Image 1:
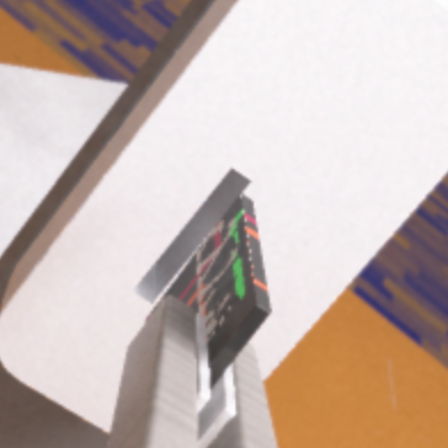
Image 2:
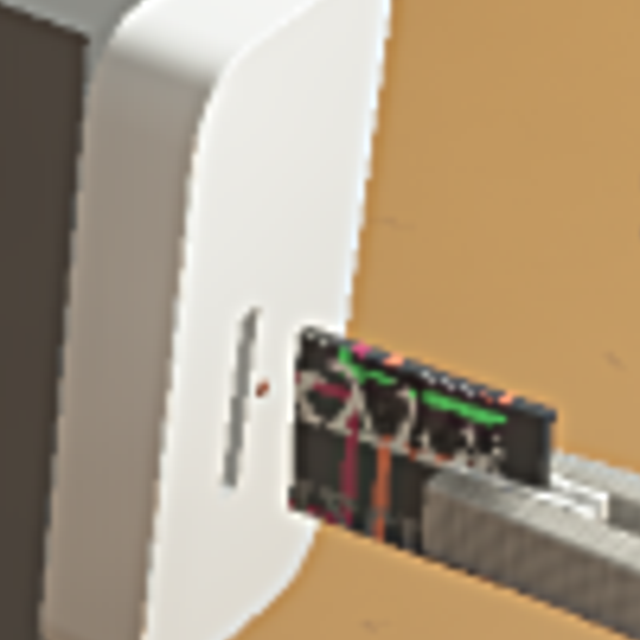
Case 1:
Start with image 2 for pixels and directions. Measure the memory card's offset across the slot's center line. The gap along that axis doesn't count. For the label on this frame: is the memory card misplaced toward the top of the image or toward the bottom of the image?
Top
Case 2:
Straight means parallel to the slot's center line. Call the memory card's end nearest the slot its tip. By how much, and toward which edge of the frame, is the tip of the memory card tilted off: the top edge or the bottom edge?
3° toward the bottom edge
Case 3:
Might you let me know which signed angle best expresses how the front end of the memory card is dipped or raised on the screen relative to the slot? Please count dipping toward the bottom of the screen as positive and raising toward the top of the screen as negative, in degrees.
+3°
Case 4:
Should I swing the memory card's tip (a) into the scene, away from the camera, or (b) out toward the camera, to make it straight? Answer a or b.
b
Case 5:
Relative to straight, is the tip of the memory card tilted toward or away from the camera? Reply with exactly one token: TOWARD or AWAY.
AWAY
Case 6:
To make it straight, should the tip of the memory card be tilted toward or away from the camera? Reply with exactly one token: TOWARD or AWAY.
TOWARD
